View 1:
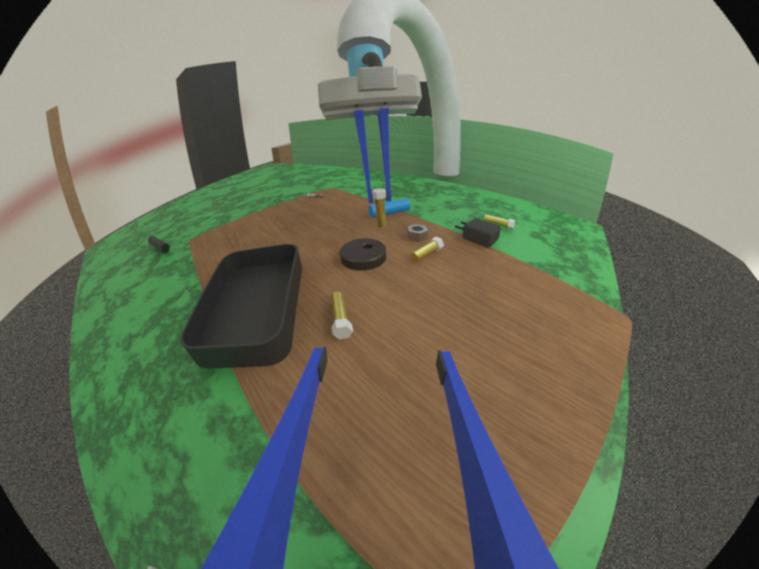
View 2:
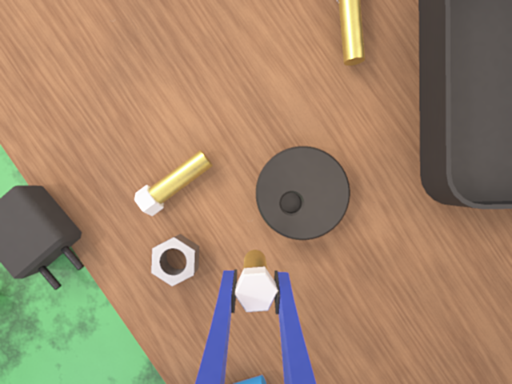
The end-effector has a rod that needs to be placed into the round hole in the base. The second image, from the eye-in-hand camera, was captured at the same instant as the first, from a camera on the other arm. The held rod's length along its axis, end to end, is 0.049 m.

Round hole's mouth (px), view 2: (291, 203)
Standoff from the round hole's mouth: 10.6 mm
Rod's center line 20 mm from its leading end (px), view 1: (380, 211)
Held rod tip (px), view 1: (381, 225)
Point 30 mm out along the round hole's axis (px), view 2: (297, 207)
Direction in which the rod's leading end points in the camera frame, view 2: [-0.01, -0.03, 1.00]
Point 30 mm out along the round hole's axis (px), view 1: (366, 223)
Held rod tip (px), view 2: (255, 260)
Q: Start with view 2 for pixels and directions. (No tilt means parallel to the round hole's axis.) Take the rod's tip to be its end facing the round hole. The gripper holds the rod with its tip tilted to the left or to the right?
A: The tip is tilted to the left.
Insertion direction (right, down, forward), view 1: [0.03, 0.80, 0.59]
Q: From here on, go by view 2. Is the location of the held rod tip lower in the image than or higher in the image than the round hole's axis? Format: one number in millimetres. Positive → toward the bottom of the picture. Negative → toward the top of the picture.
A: 31.5
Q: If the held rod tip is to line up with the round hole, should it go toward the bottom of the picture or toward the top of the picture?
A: Up
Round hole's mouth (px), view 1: (367, 245)
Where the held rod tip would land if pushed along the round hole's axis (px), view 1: (381, 232)
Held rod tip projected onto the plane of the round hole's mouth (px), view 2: (255, 255)
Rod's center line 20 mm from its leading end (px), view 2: (255, 271)
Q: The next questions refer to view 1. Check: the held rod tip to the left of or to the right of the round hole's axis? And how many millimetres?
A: 18.8 mm right
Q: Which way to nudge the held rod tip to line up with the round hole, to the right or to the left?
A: Left
